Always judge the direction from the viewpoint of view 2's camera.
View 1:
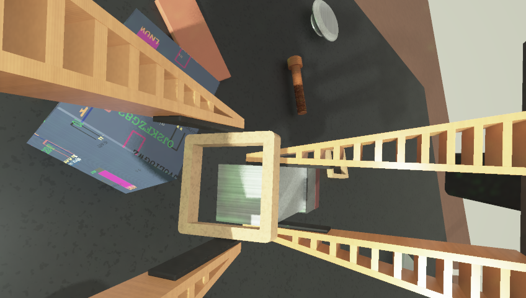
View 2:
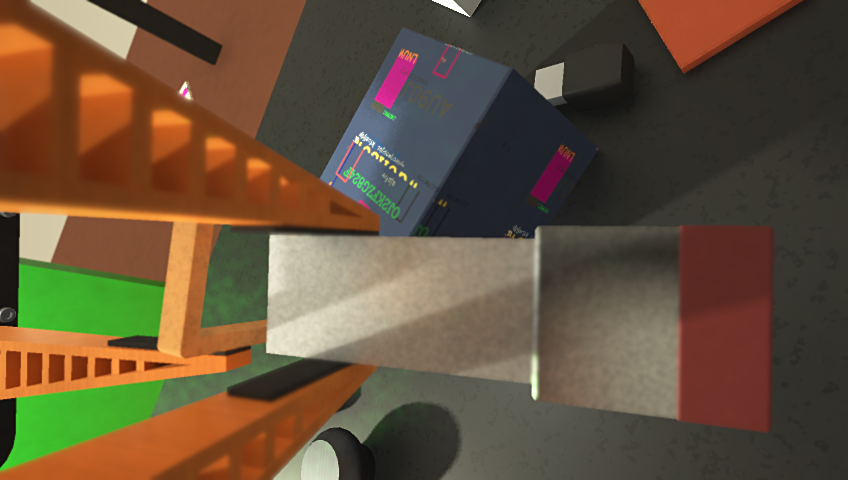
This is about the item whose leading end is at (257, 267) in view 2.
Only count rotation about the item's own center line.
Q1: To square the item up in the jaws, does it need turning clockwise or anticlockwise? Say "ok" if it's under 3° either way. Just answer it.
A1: ok
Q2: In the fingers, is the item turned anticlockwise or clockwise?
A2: clockwise
